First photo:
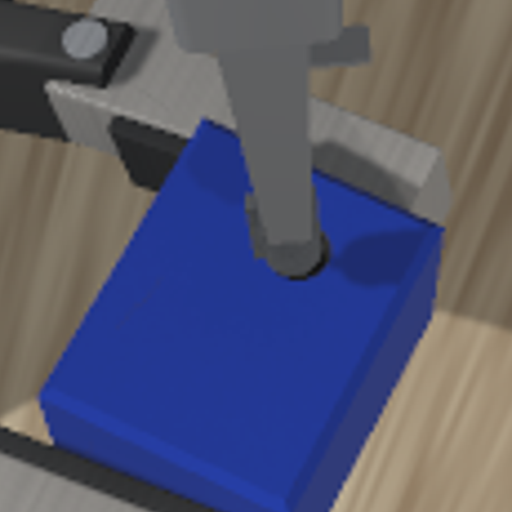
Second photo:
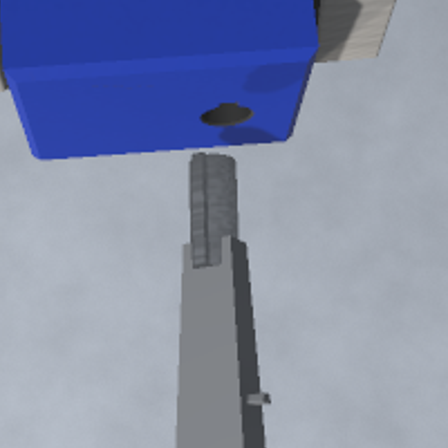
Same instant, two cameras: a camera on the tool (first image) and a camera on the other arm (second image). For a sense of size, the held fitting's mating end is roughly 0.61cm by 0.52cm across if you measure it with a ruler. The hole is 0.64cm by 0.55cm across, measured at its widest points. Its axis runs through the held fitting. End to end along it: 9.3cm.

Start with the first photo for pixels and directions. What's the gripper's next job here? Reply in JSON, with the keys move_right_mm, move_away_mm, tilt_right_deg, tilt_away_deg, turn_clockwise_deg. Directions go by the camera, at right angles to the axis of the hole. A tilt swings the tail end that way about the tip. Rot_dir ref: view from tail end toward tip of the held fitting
{"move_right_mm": 0.5, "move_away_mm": 2.1, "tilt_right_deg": 2, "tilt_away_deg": 3, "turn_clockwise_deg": 32}
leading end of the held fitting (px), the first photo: (292, 249)
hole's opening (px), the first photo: (298, 250)
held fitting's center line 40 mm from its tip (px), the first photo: (266, 58)
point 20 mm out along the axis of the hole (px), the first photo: (297, 154)
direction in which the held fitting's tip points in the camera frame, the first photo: [-0.02, 0.35, 0.94]
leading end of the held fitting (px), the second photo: (212, 161)
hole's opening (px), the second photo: (226, 116)
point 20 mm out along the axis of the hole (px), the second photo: (245, 291)
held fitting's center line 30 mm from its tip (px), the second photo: (220, 436)
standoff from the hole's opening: 0.005 m
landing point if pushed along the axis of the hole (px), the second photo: (208, 119)
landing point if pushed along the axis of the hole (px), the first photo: (293, 271)
